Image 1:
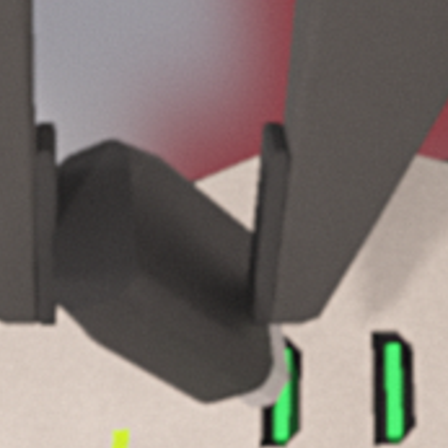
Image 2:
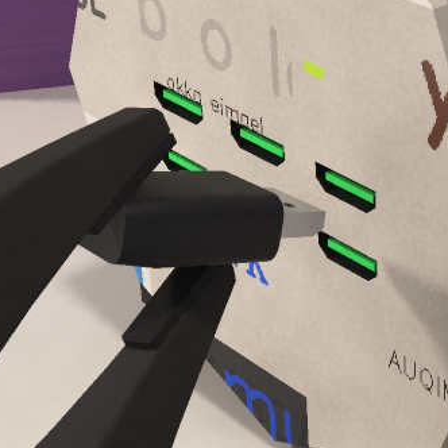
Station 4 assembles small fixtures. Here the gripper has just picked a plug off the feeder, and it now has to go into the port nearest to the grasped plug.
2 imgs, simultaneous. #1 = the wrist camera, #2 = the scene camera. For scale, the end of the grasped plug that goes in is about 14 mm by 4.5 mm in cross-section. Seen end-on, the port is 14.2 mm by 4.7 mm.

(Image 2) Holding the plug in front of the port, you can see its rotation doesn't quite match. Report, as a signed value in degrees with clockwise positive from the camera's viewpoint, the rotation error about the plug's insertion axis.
-6 degrees

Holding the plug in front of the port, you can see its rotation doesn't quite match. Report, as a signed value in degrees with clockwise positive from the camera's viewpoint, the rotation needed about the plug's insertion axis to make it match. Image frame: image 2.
+6 degrees

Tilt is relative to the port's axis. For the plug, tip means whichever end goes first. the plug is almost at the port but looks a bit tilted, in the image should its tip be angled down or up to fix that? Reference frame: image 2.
its tip should be angled up.

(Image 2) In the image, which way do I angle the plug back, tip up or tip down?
Tip up

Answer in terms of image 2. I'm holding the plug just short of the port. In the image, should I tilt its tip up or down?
Up

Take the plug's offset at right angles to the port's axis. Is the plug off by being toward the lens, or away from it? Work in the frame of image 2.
Toward the lens, 1 mm.

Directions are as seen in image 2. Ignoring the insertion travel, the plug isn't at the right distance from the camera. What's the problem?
It's too close to the camera.
